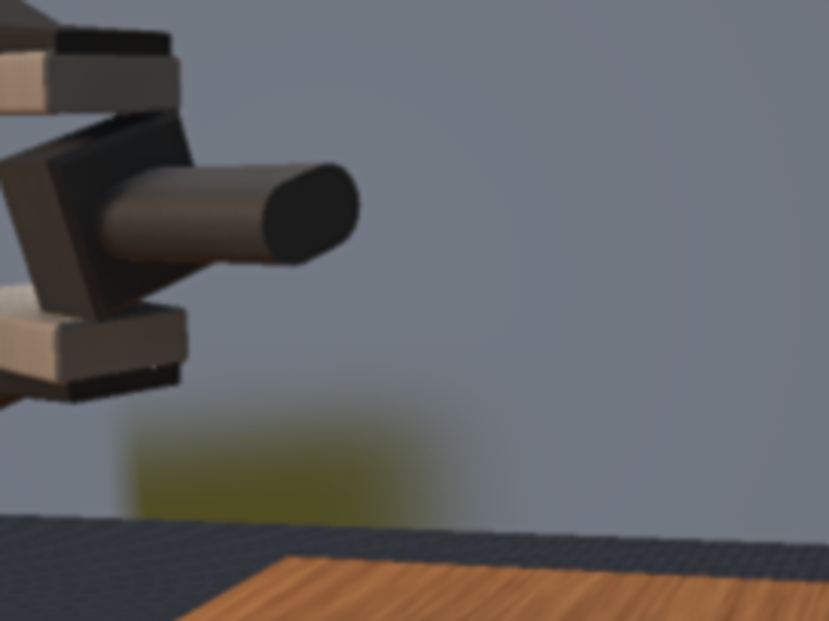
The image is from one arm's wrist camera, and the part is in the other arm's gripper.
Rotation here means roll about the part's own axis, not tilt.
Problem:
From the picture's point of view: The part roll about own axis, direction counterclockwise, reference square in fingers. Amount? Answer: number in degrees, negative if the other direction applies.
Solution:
16

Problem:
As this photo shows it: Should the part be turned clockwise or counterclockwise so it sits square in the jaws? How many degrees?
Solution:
16° clockwise
